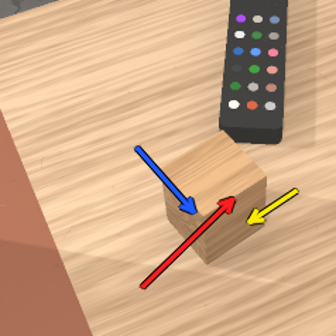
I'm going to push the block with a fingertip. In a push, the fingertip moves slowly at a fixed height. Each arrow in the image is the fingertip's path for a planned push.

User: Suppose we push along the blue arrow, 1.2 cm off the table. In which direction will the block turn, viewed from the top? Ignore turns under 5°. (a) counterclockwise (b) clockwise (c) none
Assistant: a
